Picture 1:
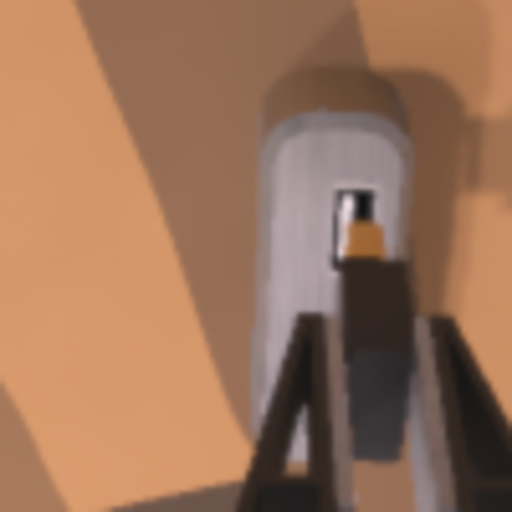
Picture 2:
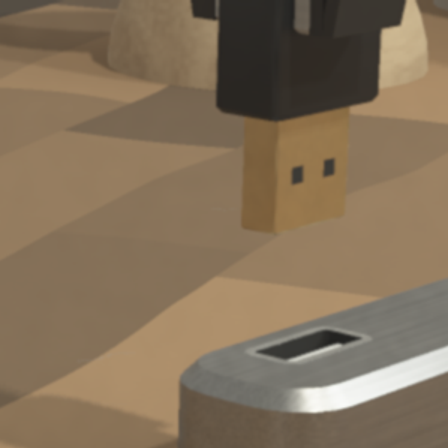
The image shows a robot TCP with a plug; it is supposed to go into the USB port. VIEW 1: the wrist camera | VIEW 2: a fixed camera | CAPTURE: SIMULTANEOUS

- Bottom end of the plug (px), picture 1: [361, 263]
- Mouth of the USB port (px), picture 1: [352, 230]
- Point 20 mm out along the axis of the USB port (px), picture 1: [361, 315]
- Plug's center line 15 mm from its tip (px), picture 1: [368, 332]
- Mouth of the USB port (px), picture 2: [309, 345]
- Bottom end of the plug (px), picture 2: [293, 222]
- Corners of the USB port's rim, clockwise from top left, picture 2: [251, 352], [325, 328], [365, 338], [291, 362]
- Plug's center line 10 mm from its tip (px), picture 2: [297, 126]
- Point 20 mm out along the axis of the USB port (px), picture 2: [317, 157]
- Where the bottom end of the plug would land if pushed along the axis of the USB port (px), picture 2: [288, 351]
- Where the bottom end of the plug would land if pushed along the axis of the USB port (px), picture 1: [354, 207]
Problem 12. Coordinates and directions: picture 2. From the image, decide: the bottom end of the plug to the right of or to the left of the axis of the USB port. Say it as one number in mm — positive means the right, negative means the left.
-2.1
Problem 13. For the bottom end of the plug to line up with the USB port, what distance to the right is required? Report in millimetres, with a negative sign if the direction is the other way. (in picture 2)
2.1
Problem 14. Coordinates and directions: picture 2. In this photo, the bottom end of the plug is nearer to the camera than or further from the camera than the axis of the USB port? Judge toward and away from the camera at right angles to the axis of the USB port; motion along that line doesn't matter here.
Nearer
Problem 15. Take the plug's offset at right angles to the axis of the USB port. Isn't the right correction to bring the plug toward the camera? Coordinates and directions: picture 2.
No
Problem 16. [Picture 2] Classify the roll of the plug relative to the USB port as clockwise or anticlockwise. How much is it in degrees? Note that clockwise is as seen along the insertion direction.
0°
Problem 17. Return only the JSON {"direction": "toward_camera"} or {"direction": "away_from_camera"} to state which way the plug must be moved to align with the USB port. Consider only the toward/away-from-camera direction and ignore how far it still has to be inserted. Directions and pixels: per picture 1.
{"direction": "away_from_camera"}
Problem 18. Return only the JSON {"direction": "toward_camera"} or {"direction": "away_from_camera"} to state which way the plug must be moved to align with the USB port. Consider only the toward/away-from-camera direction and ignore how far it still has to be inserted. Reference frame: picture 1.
{"direction": "away_from_camera"}
